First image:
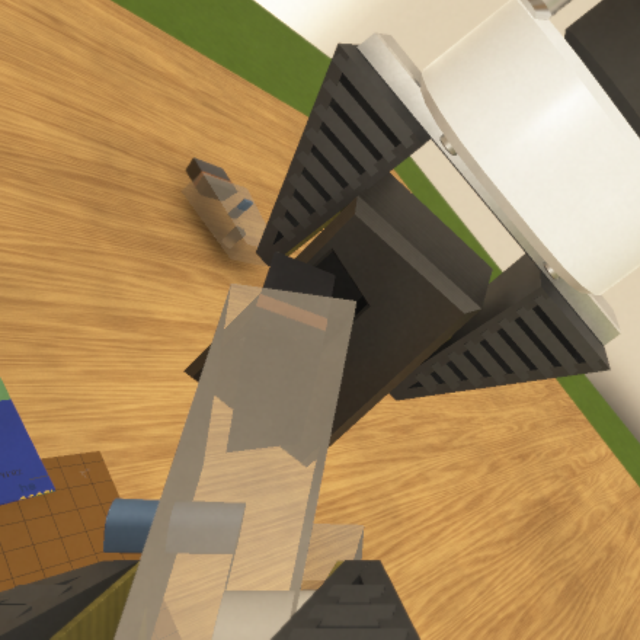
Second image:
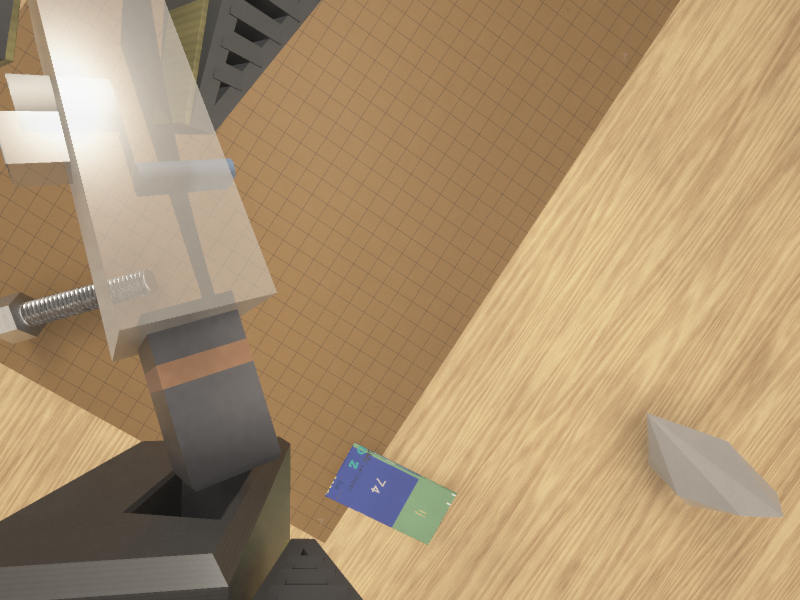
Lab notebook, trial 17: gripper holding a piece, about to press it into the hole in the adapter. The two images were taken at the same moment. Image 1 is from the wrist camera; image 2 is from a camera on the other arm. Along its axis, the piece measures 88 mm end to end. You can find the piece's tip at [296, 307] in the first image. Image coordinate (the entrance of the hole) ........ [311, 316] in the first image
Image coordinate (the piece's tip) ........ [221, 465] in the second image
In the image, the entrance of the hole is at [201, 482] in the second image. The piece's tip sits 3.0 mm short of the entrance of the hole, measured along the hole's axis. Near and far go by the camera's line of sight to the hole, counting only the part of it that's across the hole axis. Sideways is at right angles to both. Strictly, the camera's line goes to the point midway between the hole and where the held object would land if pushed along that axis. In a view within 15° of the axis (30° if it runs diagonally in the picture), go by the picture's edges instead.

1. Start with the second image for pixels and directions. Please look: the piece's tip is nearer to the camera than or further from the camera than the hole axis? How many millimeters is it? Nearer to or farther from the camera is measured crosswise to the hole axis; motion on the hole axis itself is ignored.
2.4 mm nearer
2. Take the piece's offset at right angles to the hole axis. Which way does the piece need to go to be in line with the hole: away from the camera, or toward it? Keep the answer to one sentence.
It needs to go away from the camera.
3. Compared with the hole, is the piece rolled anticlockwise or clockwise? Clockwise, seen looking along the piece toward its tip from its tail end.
anticlockwise
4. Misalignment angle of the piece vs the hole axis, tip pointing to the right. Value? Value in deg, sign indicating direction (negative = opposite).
16.7
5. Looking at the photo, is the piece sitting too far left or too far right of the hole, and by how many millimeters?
Too far right, 3.0 mm
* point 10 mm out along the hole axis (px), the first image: [291, 338]
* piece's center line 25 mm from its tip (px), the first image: [274, 395]
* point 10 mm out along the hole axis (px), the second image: [202, 421]
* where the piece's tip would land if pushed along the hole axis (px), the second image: [220, 484]
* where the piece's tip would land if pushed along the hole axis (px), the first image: [302, 301]
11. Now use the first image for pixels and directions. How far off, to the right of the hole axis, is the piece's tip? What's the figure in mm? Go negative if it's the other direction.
-3.5
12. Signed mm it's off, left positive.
3.5 mm
